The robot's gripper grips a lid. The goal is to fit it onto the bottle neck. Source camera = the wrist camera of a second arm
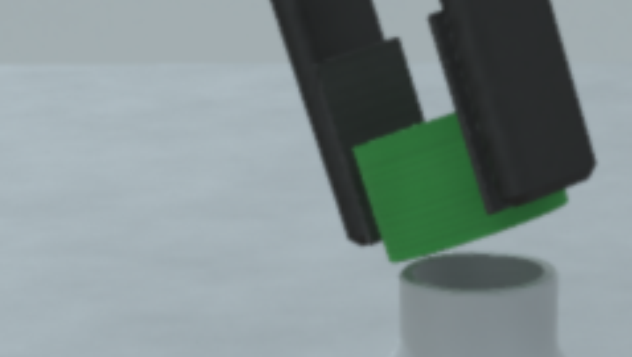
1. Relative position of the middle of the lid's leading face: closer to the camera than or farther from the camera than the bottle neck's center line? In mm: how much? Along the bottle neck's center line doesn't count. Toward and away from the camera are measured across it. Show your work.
Lower end at [478, 232], bottle neck at [478, 271]
Gap along the axis ≈ 6.6 mm
Pushed straight on, it lands at [478, 271]
Its miss has a component of 0.1 px farther from the camera
Scale that way ≈ 1.58 px/mm
Offset = 0.1 / 1.58 = 0.1 mm
Answer: 0.1 mm farther

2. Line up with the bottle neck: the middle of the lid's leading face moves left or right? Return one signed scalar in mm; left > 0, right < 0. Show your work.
Lower end at [478, 232], bottle neck at [478, 271]
Gap along the axis ≈ 6.6 mm
Pushed straight on, it lands at [478, 271]
Its miss has a component of 0.1 px right
Scale that way ≈ 5.94 px/mm
Offset = 0.1 / 5.94 = 0.0 mm
Answer: 0.0

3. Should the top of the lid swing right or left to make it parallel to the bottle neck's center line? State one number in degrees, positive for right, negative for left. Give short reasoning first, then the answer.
Lower end at [478, 232]
10 mm back along its center line: [460, 173]
If it were straight, that would be at [479, 171]
The difference has a component of 18.4 px left
At about 6.07 px/mm, that's 18.4 / 6.07 = 3.0 mm
Its top leans asin(3.0 / 10) = 17° that way, so its lower end points right
Answer: +17

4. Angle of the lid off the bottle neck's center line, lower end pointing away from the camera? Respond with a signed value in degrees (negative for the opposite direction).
-10

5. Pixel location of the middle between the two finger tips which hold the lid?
[469, 214]

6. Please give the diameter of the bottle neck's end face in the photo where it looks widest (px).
154

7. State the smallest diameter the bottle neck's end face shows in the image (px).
41

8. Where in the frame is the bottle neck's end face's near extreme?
[478, 292]

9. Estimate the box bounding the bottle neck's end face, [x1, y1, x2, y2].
[401, 251, 555, 292]
